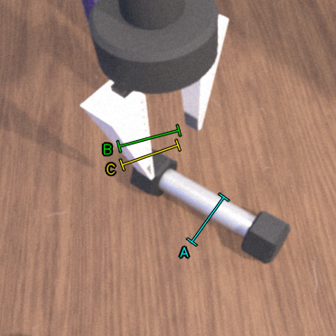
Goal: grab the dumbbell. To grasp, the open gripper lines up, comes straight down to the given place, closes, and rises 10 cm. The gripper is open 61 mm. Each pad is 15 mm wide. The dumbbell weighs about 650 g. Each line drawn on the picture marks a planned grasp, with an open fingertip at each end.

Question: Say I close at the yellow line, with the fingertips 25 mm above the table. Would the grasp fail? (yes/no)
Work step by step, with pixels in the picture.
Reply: Open fingertips: (122, 164) and (178, 145)
Way in: clear.
The fingers overlap it by 16 mm from their tips.
They meet a corner or a slope.
That's too steep for friction to hold.
Answer: yes
